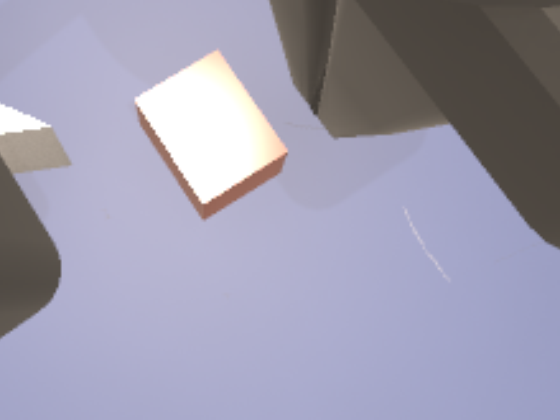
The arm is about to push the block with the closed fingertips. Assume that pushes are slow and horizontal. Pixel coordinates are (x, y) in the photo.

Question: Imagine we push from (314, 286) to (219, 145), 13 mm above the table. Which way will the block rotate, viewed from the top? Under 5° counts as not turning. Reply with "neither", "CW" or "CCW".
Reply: neither
